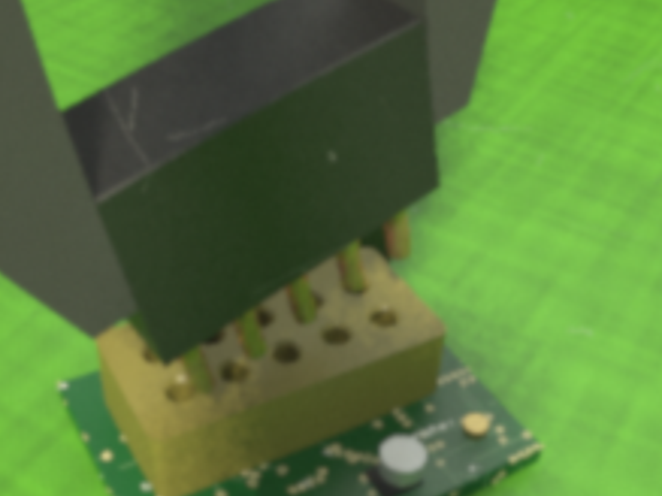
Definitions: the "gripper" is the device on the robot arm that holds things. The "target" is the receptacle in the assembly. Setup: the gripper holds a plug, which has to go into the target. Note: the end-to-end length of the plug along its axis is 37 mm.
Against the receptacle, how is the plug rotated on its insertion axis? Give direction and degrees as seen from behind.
Anticlockwise 7°

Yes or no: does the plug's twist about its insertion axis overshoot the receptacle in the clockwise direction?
No

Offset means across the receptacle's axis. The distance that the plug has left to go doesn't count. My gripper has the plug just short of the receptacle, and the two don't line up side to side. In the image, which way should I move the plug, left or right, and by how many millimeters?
Left, 2.0 mm

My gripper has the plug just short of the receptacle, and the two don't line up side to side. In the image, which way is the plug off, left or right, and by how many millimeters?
Right, 2.0 mm

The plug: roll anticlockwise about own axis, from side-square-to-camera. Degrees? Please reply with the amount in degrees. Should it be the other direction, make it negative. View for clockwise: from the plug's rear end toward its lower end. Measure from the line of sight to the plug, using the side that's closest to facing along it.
23

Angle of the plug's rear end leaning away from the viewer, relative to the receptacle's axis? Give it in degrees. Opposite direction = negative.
-7

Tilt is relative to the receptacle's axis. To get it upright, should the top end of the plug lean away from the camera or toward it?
away

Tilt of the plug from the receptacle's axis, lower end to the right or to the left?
Right

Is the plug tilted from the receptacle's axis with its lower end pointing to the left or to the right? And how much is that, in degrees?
Right, 12°

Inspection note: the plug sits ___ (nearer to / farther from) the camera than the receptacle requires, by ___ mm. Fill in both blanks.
Nearer to, 3.8 mm

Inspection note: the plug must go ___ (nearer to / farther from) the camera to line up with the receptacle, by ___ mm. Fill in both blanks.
Farther from, 3.8 mm

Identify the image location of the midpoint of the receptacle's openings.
(272, 334)

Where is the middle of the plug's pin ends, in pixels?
(287, 299)

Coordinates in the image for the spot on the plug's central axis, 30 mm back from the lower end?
(238, 117)

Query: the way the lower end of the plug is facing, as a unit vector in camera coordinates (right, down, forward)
[0.00, 0.71, 0.70]

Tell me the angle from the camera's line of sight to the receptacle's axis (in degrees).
47°

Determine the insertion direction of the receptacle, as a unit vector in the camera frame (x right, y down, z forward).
[-0.18, 0.80, 0.57]

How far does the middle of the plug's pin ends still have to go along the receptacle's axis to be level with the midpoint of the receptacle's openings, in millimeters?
9.7 mm

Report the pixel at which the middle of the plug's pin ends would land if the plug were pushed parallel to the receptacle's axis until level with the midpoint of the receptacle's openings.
(286, 352)

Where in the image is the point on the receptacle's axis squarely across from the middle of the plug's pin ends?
(273, 280)

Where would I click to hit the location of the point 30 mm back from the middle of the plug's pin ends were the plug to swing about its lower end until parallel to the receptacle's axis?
(295, 96)

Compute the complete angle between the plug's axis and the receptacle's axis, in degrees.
14°
